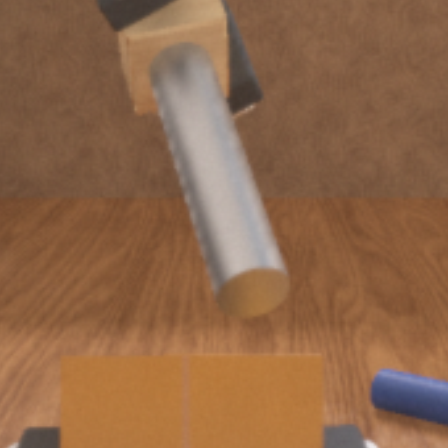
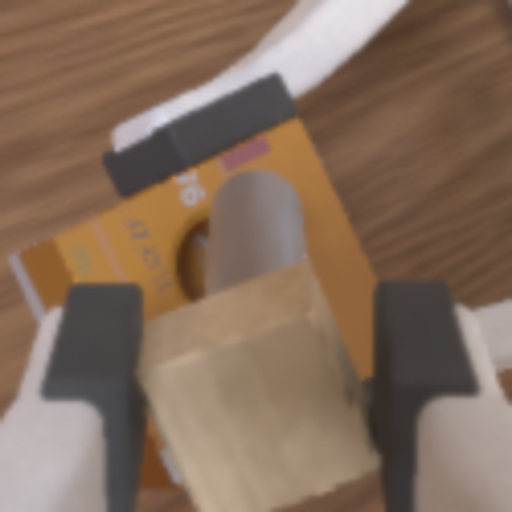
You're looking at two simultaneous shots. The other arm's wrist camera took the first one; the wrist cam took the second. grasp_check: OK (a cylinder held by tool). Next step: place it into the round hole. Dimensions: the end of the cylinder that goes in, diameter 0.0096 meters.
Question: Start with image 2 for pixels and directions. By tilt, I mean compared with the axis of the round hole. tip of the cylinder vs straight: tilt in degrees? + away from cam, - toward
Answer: +29.5°

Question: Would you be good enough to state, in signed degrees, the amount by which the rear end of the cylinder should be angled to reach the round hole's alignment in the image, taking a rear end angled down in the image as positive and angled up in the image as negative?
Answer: -16.8°

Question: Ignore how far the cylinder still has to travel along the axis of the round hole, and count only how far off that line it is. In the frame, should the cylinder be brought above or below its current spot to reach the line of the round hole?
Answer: Below

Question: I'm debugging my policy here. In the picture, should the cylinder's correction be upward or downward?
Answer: Downward
